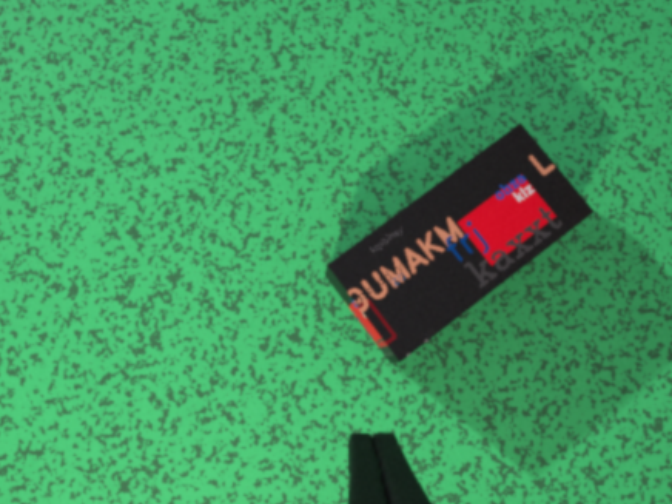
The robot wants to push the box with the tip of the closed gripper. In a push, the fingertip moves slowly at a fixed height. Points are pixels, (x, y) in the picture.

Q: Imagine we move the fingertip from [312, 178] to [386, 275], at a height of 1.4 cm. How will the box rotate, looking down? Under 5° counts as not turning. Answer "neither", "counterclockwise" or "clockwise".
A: counterclockwise
